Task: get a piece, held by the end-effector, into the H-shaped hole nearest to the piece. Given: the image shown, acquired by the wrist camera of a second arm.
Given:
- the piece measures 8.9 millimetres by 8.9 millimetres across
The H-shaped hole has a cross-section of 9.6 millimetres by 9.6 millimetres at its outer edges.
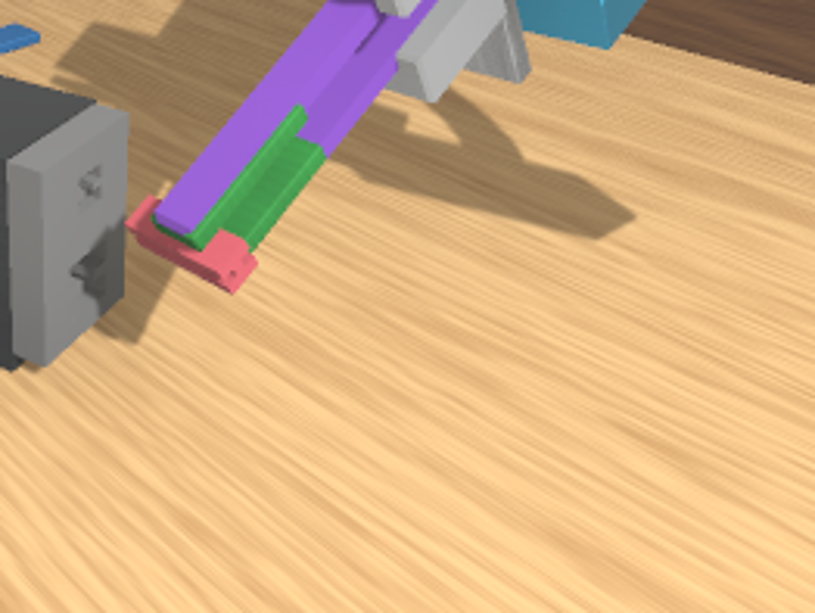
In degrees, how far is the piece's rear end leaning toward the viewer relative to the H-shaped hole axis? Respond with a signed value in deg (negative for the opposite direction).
15

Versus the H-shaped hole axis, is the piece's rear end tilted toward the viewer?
yes

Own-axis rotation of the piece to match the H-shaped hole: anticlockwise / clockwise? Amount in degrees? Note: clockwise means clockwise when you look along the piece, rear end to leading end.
Unclear from this view: somewhere between 63° clockwise and 25° clockwise. I'd look again from closer, or from another side.

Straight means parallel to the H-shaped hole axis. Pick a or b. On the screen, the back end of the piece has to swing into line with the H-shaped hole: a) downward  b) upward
b

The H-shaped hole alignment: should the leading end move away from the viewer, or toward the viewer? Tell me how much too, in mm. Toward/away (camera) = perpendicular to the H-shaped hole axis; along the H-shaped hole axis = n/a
1.4 mm toward

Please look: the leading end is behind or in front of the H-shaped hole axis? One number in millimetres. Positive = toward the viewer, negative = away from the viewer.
-1.4
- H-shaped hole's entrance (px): (90, 189)
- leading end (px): (144, 220)
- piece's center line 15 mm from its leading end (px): (193, 245)
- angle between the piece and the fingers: 90°
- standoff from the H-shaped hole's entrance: 14.8 mm
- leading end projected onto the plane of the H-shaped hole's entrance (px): (88, 202)
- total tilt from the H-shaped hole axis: 16°
